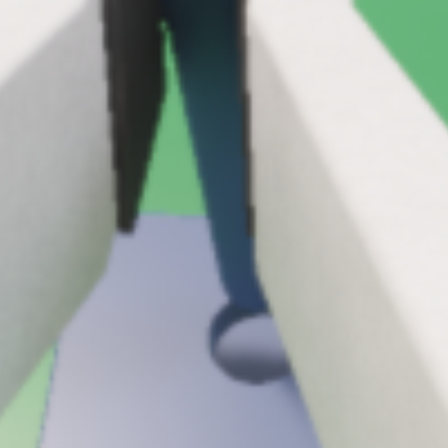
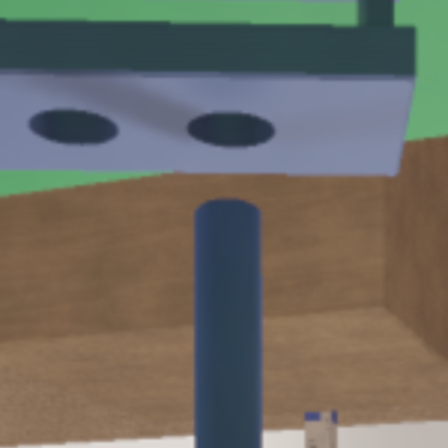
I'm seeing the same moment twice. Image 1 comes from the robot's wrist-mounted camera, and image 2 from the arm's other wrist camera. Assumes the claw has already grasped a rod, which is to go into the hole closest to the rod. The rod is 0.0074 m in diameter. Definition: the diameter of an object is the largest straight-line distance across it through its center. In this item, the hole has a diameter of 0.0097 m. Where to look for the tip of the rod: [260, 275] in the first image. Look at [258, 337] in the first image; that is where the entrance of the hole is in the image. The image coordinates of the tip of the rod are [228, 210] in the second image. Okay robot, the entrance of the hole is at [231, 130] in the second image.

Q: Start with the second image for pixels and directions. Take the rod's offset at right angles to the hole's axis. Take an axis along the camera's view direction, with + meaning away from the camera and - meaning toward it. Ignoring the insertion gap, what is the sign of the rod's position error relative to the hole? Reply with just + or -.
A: +

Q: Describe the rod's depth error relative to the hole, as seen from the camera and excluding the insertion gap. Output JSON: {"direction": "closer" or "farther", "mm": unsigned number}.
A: {"direction": "farther", "mm": 2.3}

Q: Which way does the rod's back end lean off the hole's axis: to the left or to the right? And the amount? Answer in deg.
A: 0 deg

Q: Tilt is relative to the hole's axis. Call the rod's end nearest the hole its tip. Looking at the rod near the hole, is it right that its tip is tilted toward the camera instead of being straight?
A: No

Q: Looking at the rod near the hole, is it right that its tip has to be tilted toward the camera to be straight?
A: Yes
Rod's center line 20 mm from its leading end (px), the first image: [242, 170]
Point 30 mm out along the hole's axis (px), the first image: [235, 173]
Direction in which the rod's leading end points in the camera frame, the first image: [0.03, 0.57, 0.82]
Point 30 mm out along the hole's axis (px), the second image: [229, 404]
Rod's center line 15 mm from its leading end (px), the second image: [228, 343]
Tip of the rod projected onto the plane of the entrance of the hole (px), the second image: [228, 138]
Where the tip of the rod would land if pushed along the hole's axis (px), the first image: [265, 315]
